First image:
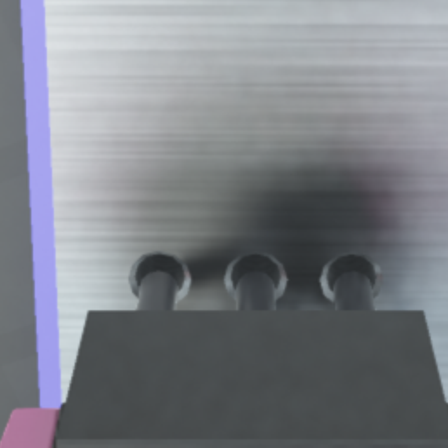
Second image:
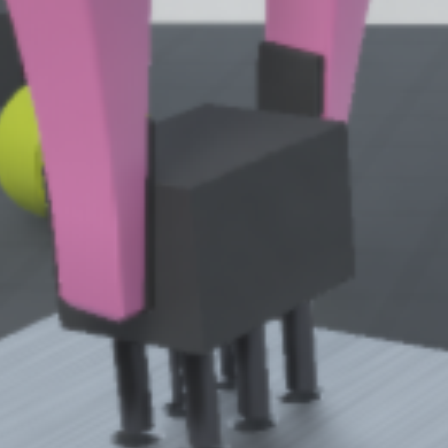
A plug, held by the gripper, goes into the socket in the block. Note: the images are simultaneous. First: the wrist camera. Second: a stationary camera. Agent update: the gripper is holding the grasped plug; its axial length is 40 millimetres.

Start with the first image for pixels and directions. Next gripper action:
It's lined up and straight, so push it straight in.
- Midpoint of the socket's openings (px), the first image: [255, 323]
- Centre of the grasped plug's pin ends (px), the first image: [255, 332]
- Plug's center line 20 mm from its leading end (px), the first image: [255, 430]
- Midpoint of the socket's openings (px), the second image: [220, 415]
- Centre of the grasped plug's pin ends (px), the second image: [221, 406]
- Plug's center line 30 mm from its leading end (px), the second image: [204, 209]
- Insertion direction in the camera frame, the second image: [0.02, 0.90, 0.43]
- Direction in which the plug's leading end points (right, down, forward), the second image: [0.02, 0.91, 0.42]
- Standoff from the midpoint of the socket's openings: 1.5 mm
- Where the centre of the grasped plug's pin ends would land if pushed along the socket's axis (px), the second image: [222, 415]
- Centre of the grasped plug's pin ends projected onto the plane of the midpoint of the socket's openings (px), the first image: [255, 325]
